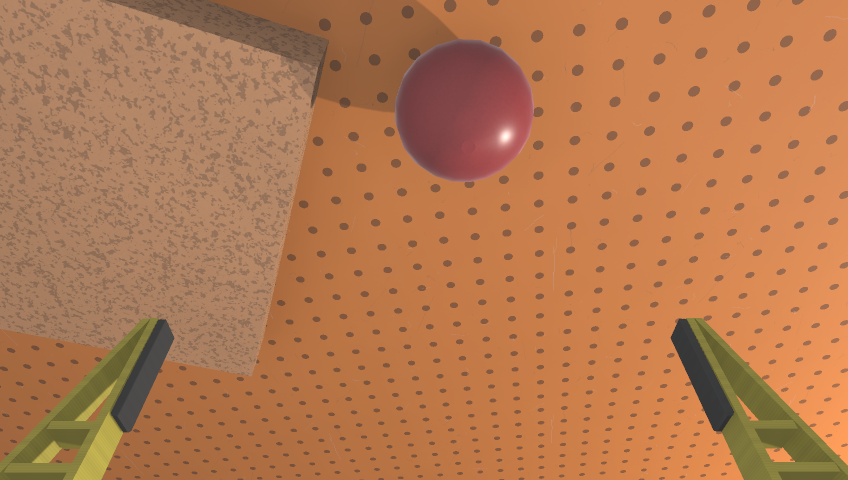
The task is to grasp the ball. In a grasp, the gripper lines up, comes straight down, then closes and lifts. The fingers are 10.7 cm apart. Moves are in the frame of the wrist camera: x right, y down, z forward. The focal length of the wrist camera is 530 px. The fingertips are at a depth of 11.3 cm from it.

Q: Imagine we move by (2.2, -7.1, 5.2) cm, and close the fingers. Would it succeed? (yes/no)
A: no
